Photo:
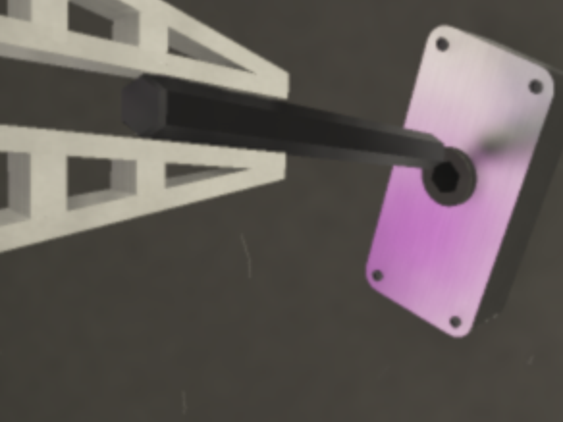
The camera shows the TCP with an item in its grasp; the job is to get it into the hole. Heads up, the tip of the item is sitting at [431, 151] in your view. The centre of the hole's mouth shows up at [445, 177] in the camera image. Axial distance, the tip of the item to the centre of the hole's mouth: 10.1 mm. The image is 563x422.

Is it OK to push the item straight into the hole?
No. Tilt the item's tail end 6.9 degrees toward the bottom of the picture and 4.3 degrees to the far side, pivoting on its tip. Twist it 20.2 degrees clockwise, as seen from its tail end. Move the item 7.6 mm toward the bottom of the picture and 4.3 mm to the far side. Then push it straight in.
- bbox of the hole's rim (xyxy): [431, 161, 459, 193]
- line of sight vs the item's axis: 34.6 degrees
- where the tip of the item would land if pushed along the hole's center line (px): [453, 150]
